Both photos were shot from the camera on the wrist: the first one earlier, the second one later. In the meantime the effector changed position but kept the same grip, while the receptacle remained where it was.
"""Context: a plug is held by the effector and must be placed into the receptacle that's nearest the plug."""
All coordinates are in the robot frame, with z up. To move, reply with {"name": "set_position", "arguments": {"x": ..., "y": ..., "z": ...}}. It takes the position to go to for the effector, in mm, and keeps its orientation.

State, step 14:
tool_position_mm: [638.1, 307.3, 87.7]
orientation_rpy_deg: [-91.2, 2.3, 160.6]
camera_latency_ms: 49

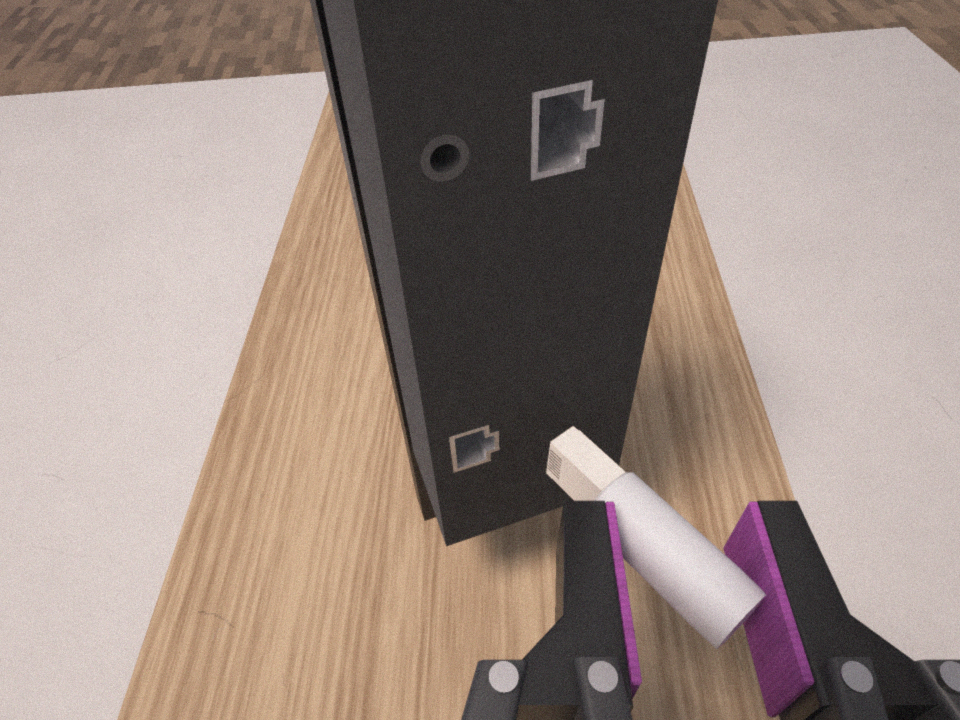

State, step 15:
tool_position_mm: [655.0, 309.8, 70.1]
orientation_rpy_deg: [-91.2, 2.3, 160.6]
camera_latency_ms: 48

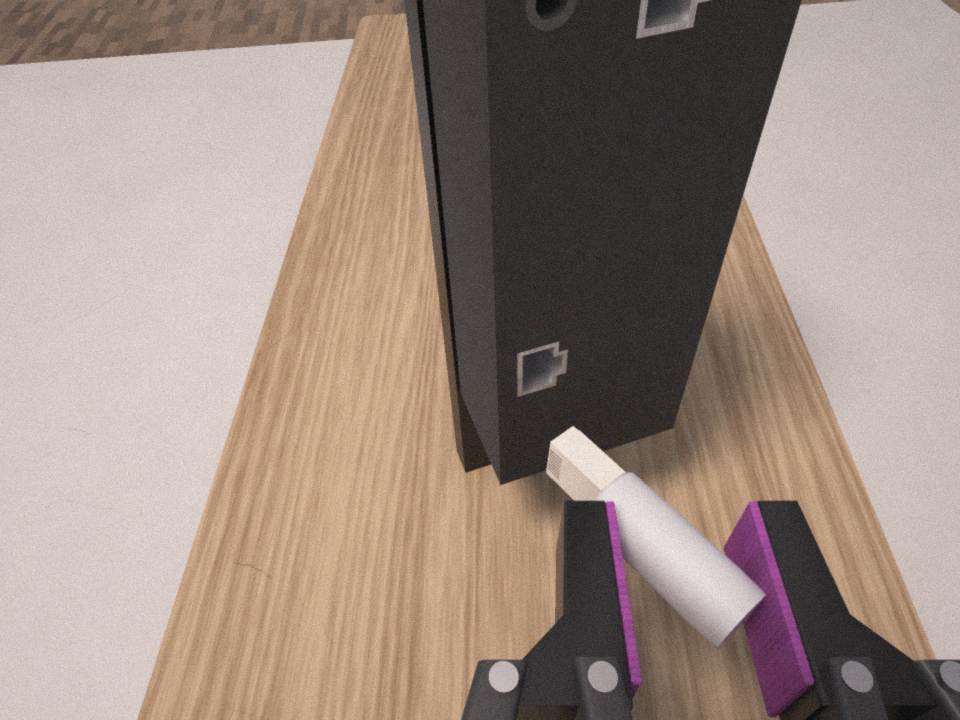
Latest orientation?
[-91.2, 2.3, 160.6]

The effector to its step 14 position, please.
{"name": "set_position", "arguments": {"x": 638.1, "y": 307.3, "z": 87.7}}
